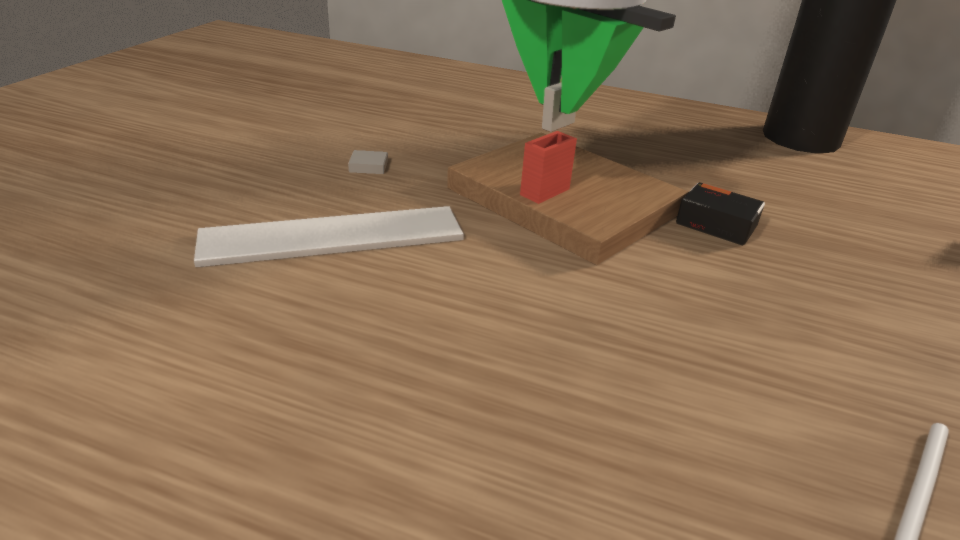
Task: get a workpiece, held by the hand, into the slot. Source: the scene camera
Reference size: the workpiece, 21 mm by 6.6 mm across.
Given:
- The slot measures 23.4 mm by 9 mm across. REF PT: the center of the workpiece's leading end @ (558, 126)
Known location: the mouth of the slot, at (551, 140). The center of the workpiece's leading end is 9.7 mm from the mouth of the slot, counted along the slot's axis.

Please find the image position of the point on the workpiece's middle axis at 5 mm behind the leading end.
(559, 117)
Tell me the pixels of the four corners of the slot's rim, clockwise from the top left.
(531, 143), (558, 133), (570, 138), (544, 148)
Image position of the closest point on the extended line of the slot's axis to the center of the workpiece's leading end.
(553, 124)
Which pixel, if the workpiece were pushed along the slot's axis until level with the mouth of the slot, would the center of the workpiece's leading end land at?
(556, 142)
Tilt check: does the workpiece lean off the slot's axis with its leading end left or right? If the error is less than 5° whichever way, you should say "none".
none
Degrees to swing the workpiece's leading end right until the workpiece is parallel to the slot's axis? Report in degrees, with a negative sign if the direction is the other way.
-2
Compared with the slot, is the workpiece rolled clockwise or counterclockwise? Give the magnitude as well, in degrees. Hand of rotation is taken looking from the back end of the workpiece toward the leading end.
0°
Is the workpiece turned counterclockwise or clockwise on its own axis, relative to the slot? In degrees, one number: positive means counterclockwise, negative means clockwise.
0
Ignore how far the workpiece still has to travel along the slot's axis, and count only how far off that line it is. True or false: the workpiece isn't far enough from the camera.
True
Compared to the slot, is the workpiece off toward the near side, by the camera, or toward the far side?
Toward the near side, 3 mm.
